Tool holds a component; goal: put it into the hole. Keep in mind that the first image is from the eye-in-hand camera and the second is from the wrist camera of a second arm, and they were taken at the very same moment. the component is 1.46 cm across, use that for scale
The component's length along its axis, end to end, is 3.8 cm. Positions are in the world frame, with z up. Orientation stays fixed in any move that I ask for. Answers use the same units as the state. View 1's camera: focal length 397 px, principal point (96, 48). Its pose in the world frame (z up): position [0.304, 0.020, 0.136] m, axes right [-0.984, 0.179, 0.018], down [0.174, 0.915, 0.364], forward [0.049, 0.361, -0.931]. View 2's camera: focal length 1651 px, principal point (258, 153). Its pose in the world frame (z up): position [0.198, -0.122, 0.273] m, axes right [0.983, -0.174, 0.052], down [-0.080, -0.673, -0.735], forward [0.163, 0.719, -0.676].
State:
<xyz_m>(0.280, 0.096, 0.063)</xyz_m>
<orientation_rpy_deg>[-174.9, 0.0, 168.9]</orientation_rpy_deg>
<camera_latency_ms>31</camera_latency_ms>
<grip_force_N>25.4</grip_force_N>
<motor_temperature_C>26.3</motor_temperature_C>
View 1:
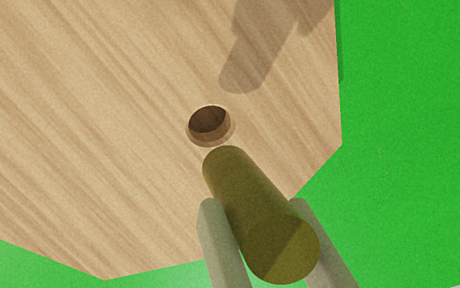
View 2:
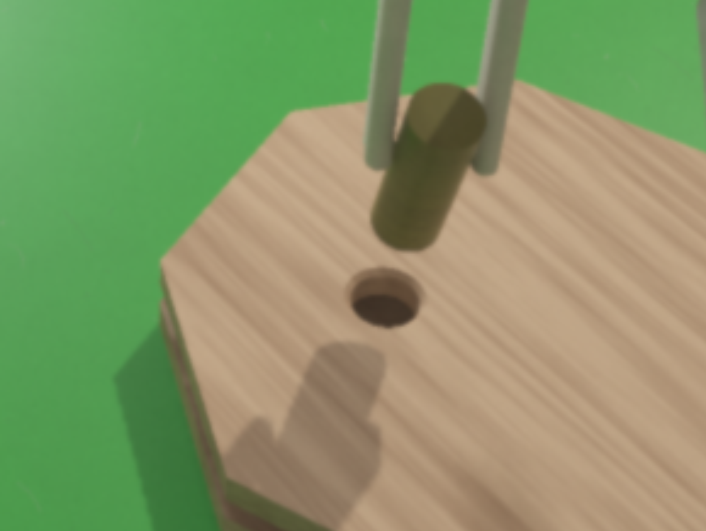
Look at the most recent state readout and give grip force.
25.4 N
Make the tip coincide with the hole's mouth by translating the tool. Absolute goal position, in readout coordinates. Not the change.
(0.278, 0.096, 0.040)
